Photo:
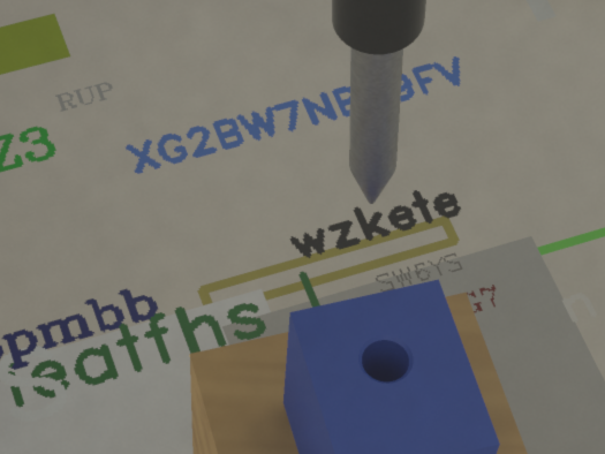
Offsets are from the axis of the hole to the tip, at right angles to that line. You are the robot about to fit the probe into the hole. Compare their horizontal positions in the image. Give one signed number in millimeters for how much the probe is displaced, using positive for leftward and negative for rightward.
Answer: +5.3 mm

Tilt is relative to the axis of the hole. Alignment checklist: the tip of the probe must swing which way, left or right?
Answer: left

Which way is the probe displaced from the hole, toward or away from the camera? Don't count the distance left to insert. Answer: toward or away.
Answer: away

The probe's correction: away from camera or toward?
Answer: Toward the camera.

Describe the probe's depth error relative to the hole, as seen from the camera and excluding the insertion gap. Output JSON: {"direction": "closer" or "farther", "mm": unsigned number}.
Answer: {"direction": "farther", "mm": 9.3}

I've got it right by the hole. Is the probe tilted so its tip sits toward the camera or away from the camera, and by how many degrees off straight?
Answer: Tip away from the camera, 3°

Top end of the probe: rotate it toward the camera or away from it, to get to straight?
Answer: Away
